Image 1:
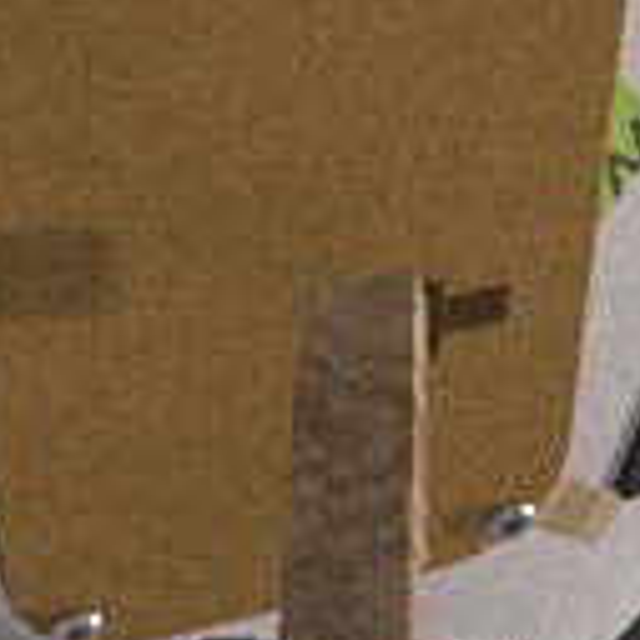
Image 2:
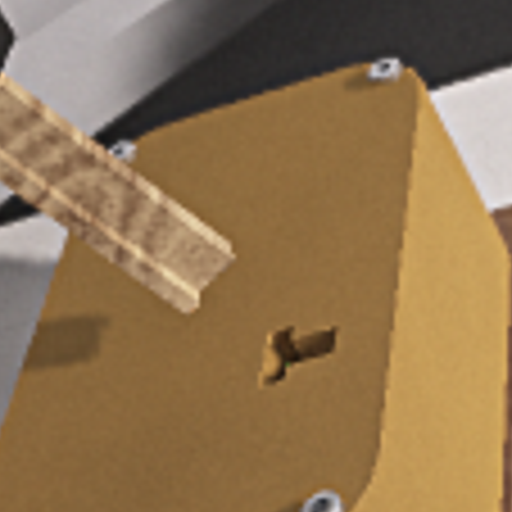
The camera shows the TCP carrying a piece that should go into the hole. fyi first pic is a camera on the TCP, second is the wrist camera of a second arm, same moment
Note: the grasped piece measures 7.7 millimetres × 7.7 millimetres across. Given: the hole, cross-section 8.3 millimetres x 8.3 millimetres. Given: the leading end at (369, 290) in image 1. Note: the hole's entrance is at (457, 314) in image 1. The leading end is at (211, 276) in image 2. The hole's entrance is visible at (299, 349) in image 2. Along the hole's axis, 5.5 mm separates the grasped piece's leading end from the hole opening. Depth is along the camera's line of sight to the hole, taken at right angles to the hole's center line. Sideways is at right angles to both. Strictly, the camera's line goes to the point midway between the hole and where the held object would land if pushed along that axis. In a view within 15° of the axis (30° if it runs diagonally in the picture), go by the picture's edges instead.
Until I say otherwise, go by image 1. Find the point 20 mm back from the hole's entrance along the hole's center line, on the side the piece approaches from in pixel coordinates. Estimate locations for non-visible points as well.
(558, 491)

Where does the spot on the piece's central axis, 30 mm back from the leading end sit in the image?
(358, 609)

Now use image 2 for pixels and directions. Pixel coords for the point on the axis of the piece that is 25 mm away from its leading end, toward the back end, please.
(26, 140)

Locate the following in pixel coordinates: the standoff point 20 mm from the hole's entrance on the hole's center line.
(210, 213)

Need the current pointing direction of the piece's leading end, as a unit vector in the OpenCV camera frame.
[0.66, 0.55, 0.52]

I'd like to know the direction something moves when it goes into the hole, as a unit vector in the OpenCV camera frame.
[0.34, 0.69, 0.64]

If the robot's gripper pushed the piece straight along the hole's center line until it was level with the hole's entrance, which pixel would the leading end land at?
(234, 310)

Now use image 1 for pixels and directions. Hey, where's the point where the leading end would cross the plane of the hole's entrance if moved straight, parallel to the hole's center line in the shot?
(344, 243)

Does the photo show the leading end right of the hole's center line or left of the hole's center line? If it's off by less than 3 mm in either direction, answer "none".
Left

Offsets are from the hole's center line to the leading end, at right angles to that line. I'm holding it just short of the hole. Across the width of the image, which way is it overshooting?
To the left.

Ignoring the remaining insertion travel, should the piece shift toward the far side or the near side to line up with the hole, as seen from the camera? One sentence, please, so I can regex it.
It should shift toward the far side.

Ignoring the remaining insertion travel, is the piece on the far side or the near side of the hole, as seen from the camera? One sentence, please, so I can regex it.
It is on the near side.

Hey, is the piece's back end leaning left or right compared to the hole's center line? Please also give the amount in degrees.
Left, 20 deg

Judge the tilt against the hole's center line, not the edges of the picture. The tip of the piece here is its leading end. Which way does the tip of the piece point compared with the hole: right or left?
Right

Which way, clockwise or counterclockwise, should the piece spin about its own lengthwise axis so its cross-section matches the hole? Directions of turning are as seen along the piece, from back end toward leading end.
Clockwise

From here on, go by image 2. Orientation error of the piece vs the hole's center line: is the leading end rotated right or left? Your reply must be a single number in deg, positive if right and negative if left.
19

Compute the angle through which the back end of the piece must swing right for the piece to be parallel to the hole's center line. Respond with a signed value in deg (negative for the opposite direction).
19

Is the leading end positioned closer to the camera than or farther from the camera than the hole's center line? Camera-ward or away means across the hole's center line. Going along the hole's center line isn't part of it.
Farther
